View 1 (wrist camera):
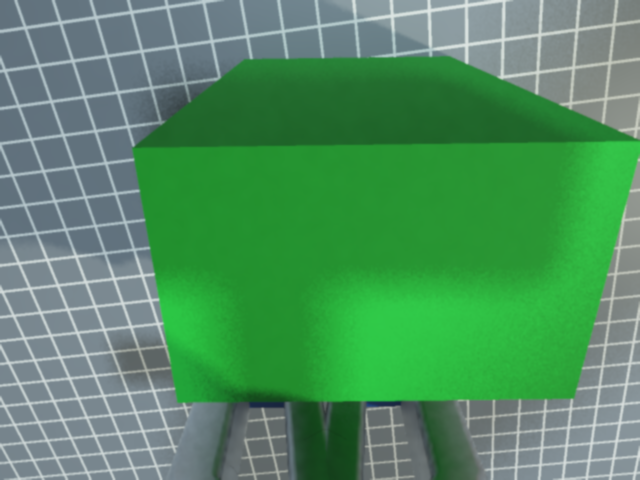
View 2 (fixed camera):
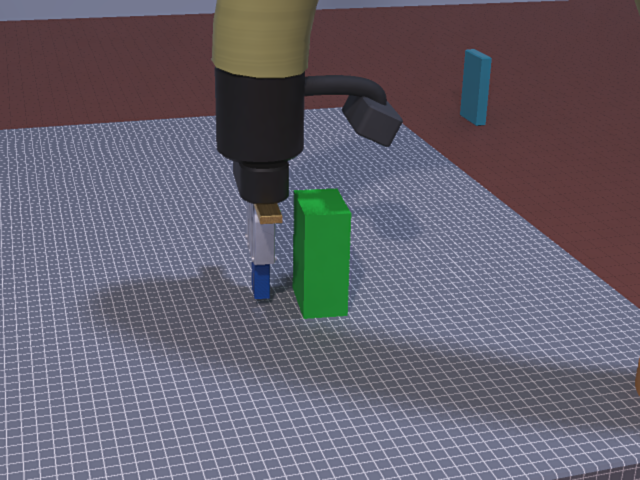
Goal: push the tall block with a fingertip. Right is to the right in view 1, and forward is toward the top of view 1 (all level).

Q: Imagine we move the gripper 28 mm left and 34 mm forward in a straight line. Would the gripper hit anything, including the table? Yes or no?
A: Yes
